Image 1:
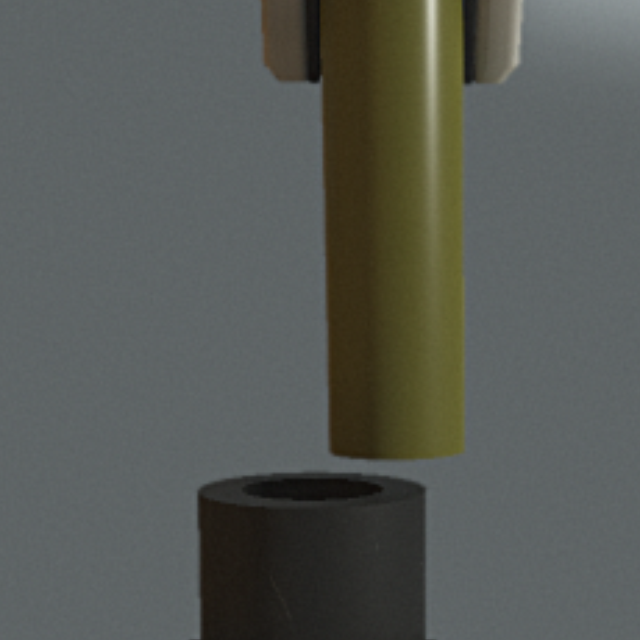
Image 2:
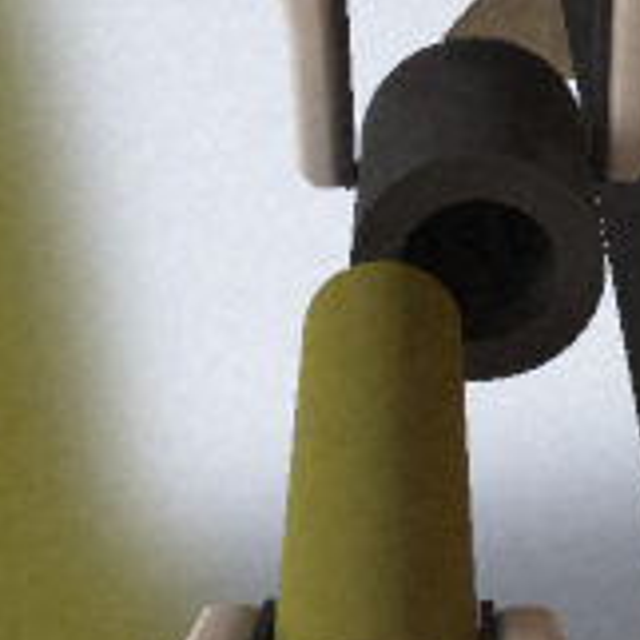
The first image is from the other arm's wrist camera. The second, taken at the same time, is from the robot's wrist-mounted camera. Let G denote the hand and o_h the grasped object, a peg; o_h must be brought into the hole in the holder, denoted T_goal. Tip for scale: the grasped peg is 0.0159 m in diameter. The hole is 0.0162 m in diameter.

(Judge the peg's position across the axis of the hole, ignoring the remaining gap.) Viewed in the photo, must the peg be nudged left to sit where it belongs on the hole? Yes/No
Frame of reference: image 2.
No
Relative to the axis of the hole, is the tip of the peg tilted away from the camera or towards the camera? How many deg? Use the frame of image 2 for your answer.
0.2° away
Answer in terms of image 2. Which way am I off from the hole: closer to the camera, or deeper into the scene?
Deeper into the scene.
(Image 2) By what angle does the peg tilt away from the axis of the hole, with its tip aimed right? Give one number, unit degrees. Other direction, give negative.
-0.9
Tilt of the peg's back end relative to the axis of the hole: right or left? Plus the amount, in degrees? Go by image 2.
0.9° right
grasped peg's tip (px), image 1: [396, 451]
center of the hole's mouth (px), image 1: [312, 488]
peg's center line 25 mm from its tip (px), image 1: [394, 233]
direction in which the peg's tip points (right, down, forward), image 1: [0.02, 0.99, 0.15]
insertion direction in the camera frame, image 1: [0.00, 0.99, 0.15]
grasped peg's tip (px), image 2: [382, 331]
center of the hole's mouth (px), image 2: [477, 272]
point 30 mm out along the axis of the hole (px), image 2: [484, 437]
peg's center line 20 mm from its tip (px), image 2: [380, 441]
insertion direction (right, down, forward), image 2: [0.01, -0.54, 0.84]
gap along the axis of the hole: 4 mm
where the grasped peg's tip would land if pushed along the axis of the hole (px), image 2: [383, 312]
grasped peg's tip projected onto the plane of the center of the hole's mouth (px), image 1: [396, 482]
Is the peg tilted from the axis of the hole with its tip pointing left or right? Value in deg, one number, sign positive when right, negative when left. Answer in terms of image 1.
0.9
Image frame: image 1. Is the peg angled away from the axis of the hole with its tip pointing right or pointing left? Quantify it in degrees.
0.9° right
